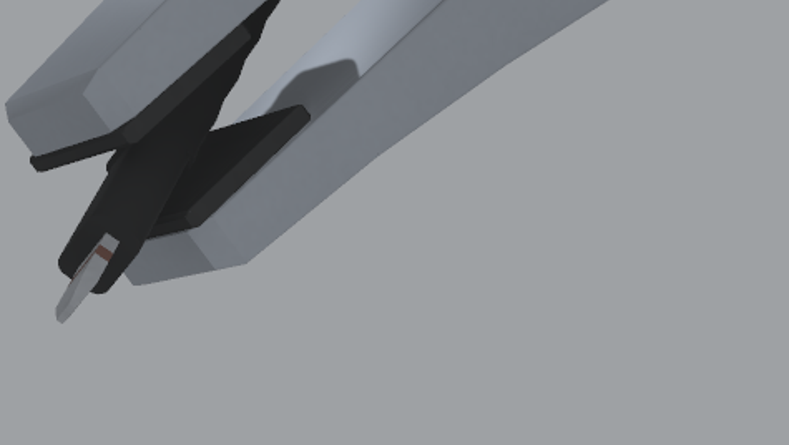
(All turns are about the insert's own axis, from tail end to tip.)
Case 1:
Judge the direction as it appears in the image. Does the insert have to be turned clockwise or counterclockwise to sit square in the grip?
Clockwise
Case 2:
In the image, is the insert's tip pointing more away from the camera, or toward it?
Toward
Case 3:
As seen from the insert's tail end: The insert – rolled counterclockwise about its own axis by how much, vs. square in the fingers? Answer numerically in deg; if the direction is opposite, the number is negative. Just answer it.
-18.7
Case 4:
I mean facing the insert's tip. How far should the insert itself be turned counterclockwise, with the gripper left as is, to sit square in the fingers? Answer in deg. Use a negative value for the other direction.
-18.7
